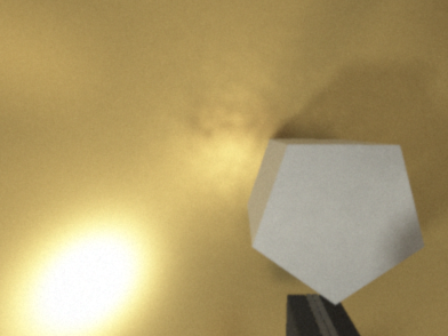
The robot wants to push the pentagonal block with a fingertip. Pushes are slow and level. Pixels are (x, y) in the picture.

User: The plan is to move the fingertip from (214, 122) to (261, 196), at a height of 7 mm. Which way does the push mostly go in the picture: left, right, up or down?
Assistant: down

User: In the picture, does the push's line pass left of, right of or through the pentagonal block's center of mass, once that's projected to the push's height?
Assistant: Left of it

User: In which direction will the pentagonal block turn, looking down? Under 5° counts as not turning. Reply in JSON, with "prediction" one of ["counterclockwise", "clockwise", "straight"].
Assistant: {"prediction": "counterclockwise"}
